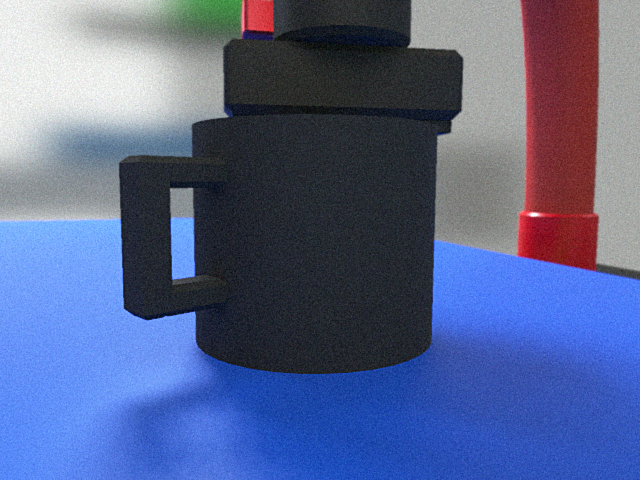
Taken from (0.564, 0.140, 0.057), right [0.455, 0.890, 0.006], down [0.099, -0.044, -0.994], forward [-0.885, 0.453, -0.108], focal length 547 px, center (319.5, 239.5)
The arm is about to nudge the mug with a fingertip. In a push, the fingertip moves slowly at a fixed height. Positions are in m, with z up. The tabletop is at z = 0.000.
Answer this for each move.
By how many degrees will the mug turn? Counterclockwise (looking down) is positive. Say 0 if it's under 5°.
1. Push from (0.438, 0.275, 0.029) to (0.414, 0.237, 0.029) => -18
